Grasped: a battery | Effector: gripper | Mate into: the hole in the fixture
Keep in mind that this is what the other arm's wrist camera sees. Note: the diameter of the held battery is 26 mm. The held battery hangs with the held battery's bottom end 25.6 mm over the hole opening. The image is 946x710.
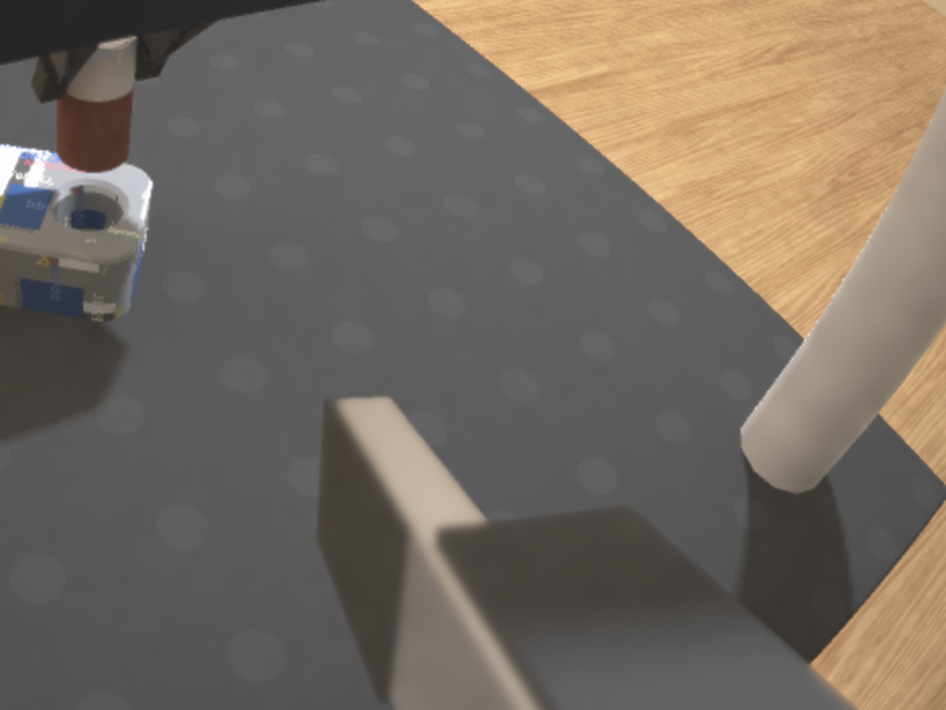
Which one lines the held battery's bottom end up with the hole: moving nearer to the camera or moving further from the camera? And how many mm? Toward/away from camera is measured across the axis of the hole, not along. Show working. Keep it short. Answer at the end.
Tip at x=92, y=151, hole at x=88, y=203
Gap along the axis ≈ 25.6 mm
Pushed straight in, it lands at x=90, y=205
Its miss has a component of 2.0 px nearer to the camera
Scale that way ≈ 1.71 px/mm
Offset = 2.0 / 1.71 = 1.2 mm
=> 1.2 mm further
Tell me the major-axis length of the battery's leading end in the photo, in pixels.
72
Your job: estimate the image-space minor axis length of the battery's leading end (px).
43
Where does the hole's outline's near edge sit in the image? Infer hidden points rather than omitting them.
x=87, y=227
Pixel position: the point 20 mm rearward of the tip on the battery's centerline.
x=94, y=105
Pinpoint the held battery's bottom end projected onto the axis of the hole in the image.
x=91, y=149
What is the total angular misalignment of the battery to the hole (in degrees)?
1
